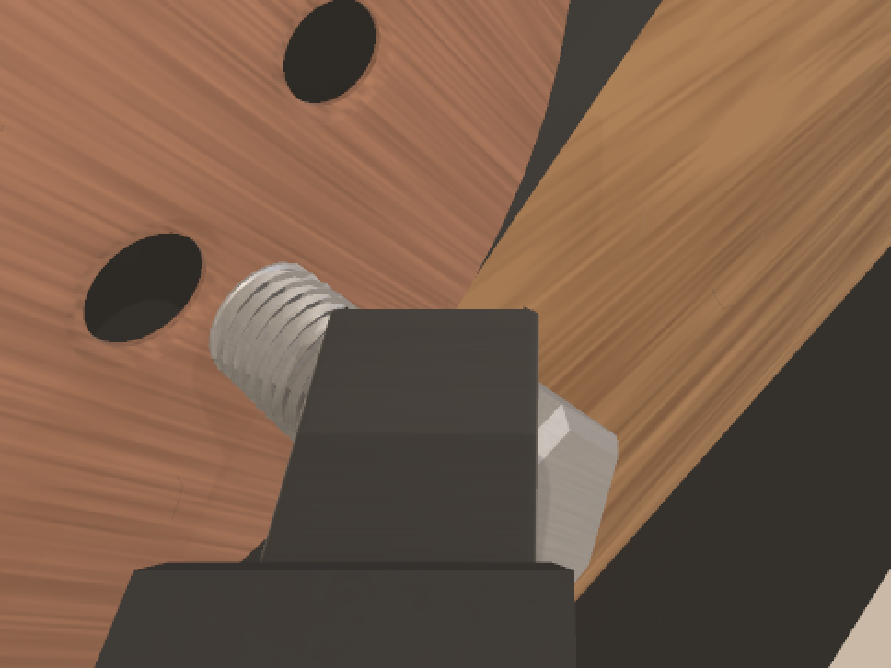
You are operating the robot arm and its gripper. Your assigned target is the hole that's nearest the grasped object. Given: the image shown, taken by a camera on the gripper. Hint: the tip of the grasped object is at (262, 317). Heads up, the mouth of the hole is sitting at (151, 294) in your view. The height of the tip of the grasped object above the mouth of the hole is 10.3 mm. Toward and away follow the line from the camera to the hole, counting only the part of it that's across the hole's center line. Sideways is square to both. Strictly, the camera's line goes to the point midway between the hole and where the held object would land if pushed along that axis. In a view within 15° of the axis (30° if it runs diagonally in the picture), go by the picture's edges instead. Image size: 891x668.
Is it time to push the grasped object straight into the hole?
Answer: No. Tilt the grasped object's tail end 3° left and 2° away from the camera, pivoting on its tip. Shift the grasped object 5.6 mm left and 2.7 mm towards the camera. Then guide it straight in.
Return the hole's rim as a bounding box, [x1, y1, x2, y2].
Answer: [87, 236, 209, 351]
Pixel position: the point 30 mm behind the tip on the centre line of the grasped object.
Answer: (474, 496)
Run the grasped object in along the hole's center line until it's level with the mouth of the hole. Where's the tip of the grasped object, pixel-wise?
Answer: (210, 266)
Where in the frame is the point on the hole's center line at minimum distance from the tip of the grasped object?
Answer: (201, 349)
